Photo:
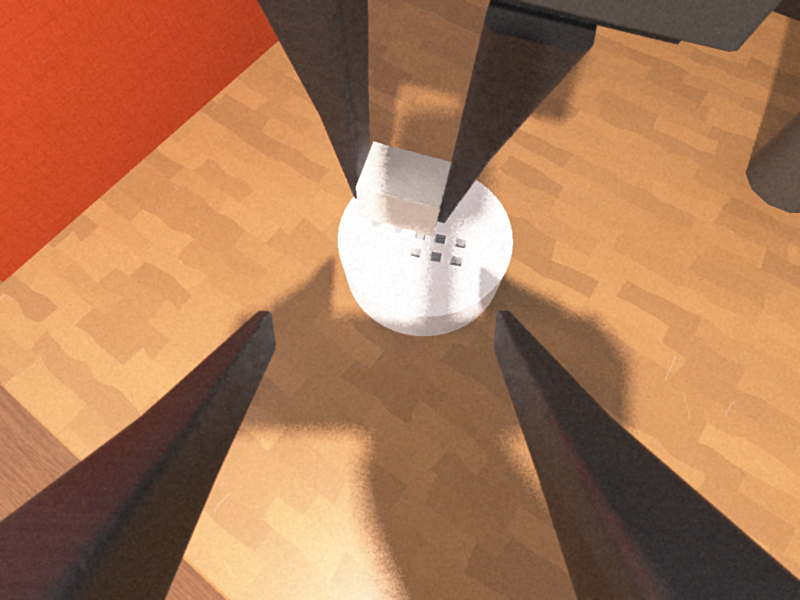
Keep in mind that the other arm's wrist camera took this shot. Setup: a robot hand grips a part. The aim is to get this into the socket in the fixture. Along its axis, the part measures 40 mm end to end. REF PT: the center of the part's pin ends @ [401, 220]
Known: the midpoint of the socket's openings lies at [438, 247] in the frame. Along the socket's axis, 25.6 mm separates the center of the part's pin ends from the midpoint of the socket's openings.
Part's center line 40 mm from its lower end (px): [405, 174]
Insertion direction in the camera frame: [0.02, 0.38, 0.92]
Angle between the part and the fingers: 0°
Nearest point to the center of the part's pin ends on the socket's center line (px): [441, 222]
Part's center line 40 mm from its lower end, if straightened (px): [400, 170]
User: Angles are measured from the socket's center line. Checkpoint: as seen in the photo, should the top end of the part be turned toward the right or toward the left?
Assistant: left
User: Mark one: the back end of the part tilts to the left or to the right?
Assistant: right
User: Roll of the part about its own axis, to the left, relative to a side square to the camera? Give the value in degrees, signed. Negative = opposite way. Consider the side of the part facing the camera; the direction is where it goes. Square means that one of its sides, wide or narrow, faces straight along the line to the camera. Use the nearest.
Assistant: 12
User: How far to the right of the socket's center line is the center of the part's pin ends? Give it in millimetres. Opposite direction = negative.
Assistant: -21.0
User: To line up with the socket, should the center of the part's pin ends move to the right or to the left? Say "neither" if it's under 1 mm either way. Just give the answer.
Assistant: Right
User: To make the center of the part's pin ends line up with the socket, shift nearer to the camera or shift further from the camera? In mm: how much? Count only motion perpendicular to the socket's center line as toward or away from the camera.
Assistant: Nearer, 0.2 mm
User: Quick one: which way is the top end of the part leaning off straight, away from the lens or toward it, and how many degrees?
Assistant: Toward the lens, 2°
